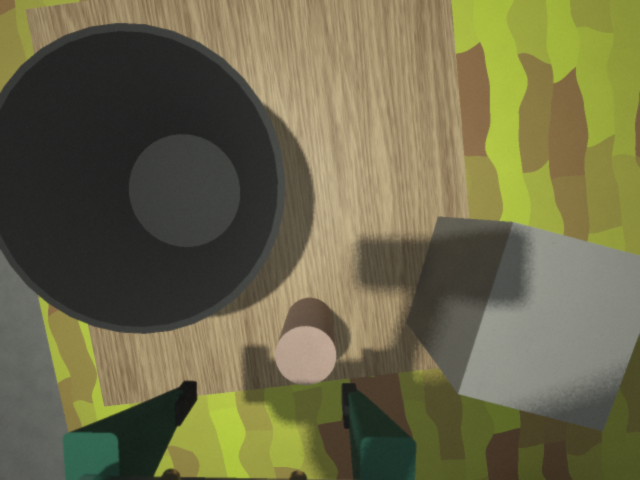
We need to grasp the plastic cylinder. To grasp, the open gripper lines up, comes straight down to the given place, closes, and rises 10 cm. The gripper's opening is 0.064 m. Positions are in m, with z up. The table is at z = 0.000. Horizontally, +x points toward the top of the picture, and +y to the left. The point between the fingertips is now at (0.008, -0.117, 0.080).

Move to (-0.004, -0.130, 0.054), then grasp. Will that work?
No.

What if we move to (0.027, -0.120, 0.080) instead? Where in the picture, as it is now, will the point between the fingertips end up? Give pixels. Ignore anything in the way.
(274, 350)

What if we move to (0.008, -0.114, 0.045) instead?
(274, 356)

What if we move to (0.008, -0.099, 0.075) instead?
(231, 385)

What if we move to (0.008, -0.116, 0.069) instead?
(270, 379)

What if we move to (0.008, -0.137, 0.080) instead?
(314, 391)

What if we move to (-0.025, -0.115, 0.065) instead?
(271, 438)

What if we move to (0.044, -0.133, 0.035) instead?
(309, 287)

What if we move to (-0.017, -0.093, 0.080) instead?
(217, 444)
